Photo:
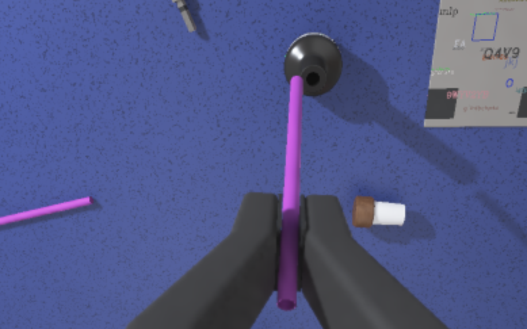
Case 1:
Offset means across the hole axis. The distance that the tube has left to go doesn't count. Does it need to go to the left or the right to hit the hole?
right

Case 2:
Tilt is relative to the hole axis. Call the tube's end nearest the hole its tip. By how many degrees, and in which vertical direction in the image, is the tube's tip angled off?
18° up

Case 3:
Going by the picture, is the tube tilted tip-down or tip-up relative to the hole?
tip-up

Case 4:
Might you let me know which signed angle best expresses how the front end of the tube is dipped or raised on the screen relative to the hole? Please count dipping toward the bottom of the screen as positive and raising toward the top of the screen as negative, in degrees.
-18°
